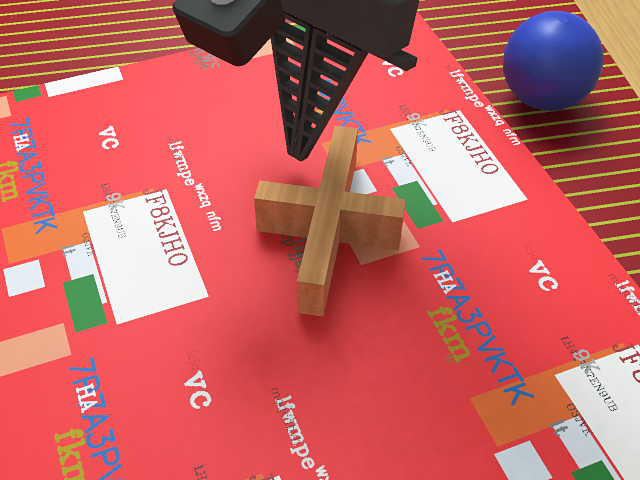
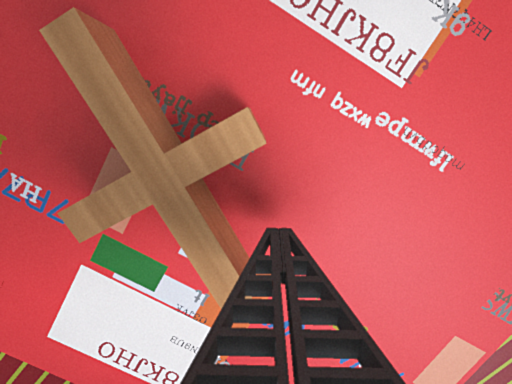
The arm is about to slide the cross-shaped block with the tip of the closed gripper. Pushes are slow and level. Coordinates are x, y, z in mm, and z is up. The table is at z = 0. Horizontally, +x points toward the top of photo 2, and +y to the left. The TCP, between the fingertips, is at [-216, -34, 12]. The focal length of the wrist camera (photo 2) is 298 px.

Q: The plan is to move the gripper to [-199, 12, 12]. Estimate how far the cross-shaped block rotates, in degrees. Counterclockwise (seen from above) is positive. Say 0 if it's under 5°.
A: -26

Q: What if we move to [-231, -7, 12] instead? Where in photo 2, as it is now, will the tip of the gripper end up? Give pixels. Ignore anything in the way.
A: [222, 262]

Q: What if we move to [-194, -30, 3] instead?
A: [270, 183]

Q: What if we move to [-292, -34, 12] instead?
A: [275, 369]
